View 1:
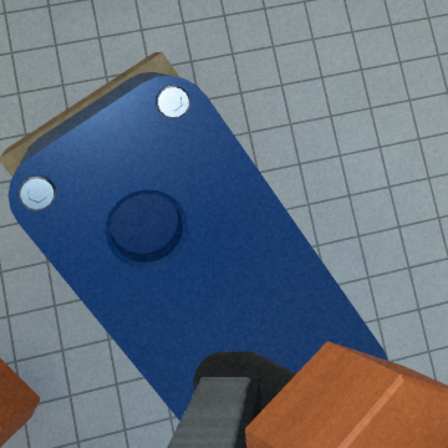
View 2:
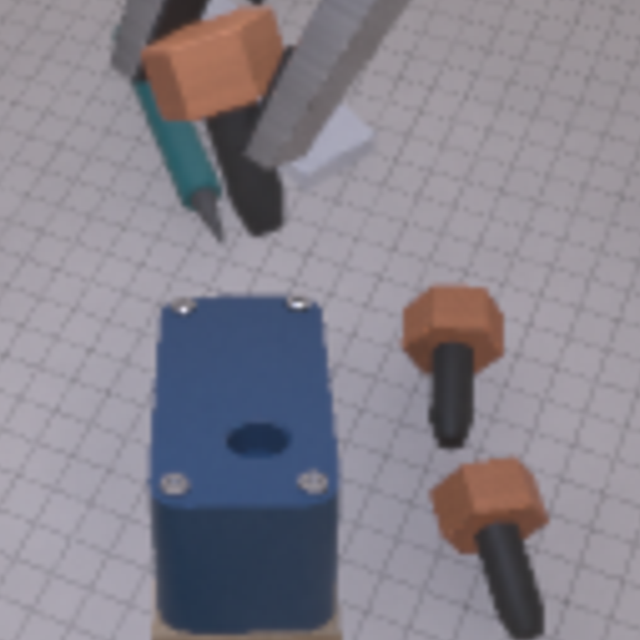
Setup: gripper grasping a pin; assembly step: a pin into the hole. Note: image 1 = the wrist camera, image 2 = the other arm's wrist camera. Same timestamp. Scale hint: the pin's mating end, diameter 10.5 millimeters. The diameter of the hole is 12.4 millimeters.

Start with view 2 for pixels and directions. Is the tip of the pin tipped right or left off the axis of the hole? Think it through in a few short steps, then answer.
Tip at [267, 229]
30 mm back along its center line: [220, 78]
If it were straight, that would be at [267, 79]
The difference has a component of 47.6 px left
At about 5.54 px/mm, that's 47.6 / 5.54 = 8.6 mm
Its back end leans asin(8.6 / 30) = 17° that way, so its tip points right
Final answer: Right
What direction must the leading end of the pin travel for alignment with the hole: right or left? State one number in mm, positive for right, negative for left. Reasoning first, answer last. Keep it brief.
Tip at [267, 229], hole at [257, 437]
Gap along the axis ≈ 40.0 mm
Pushed straight in, it lands at [267, 396]
Its miss has a component of 10.4 px right
Scale that way ≈ 4.81 px/mm
Offset = 10.4 / 4.81 = 2.2 mm
Final answer: -2.2
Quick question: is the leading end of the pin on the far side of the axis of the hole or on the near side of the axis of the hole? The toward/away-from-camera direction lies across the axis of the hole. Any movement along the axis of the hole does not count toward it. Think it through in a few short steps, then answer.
View 2: tip at [267, 229], hole at [257, 437]
View 1: tip at [216, 376], hole at [147, 229]
Let g be the gap along the axis, d the offset away from view 2's camera, and s the offset to the right in view 2
s ≈ 2.2 mm
In view 2 it looks 40.2 mm out along the axis: 0.79 g + 0.62 d = 40.2
In view 1 it looks 22.2 mm out along the axis: 0.21 g + 0.95 d + 0.22 s = 22.2
Solving: g = 39.9 mm, d = 14.0 mm
Final answer: Far side
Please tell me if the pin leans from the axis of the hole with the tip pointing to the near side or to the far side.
Near side
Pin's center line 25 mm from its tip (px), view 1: [325, 442]
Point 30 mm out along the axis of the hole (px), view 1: [163, 269]
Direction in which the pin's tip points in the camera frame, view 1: [-0.65, -0.10, 0.75]
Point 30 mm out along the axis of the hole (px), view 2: [256, 312]
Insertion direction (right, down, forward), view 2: [0.05, 0.78, 0.63]
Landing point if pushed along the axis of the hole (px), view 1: [182, 298]
